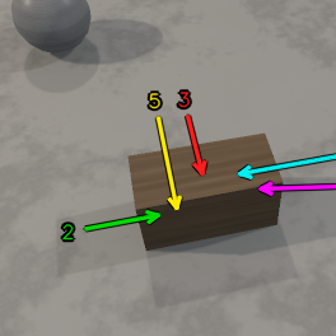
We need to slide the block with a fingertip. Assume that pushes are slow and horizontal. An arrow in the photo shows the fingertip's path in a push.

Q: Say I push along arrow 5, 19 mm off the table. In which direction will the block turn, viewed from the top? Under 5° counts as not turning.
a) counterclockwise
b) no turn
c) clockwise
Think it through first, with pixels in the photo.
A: The push goes from [158, 118] to [176, 208].
In the photo, it goes mostly down.
The center of mass is at [205, 191]. Projected to the push's height, it's at [205, 182].
The push's line passes left of the center of mass.
Pushing down, left of the center of mass, turns it counterclockwise.
Answer: a
